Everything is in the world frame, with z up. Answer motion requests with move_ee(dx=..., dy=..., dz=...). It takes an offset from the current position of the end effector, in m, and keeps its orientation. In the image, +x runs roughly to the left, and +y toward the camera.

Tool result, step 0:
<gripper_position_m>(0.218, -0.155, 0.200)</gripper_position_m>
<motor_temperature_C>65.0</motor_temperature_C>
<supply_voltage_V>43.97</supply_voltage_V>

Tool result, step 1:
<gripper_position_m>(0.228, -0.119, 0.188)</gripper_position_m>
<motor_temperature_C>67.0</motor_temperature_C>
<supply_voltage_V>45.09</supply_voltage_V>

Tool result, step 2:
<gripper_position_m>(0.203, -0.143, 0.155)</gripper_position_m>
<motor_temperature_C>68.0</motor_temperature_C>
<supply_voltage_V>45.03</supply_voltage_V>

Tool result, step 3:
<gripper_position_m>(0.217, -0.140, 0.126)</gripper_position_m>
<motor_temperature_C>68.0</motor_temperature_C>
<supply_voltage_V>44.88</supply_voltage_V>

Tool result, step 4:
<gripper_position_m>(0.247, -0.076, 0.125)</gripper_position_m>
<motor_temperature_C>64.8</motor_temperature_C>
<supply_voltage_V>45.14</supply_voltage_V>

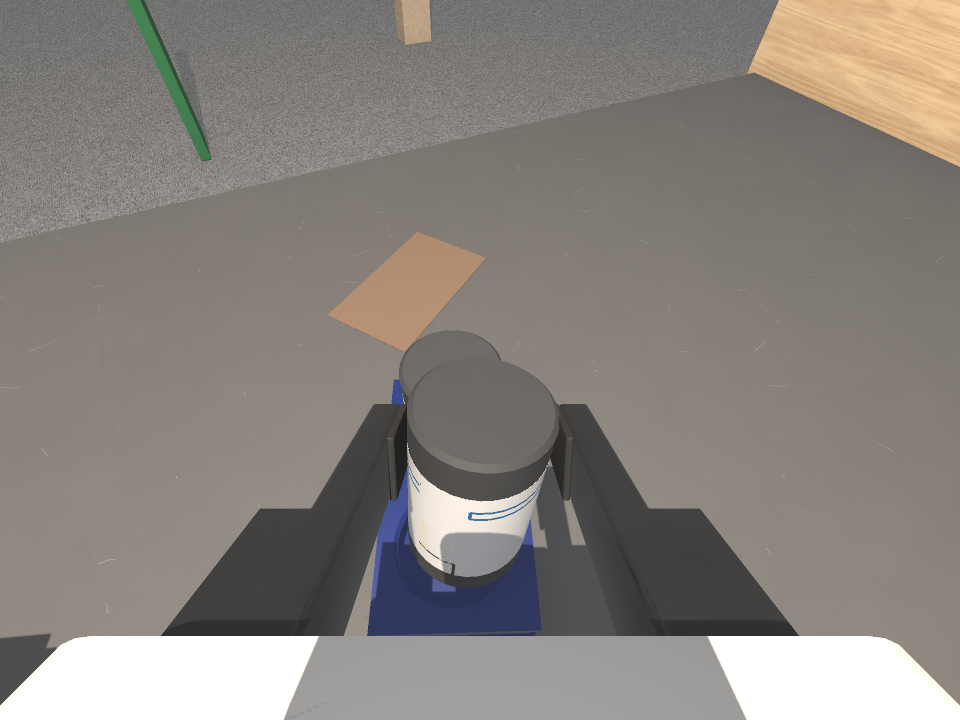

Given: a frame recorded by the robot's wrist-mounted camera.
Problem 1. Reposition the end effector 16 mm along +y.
move_ee(dx=0.000, dy=0.016, dz=0.000)

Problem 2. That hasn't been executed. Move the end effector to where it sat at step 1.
move_ee(dx=-0.019, dy=-0.043, dz=0.063)
